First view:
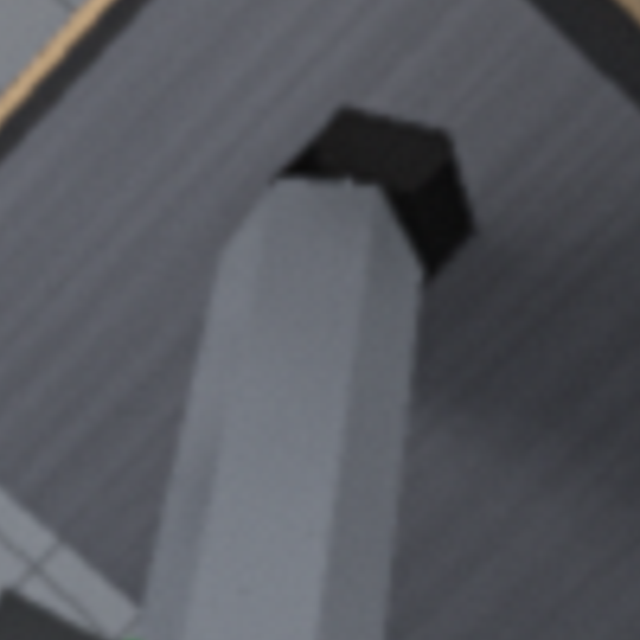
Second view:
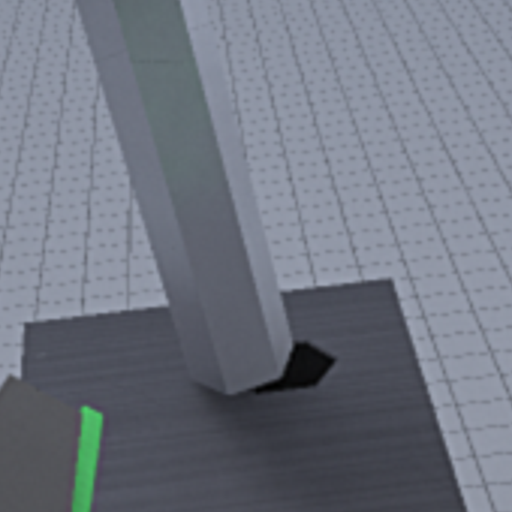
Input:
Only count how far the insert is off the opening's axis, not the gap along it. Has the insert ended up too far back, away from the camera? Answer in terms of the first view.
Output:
Yes

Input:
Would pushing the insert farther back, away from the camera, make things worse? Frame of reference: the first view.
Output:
Yes

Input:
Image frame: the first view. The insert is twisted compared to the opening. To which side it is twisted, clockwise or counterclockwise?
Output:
Counterclockwise

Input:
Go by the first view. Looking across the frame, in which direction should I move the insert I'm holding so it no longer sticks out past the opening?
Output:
To the right.

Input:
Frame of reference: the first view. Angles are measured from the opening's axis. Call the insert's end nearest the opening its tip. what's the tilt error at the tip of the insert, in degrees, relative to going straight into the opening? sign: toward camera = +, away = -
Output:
+9°
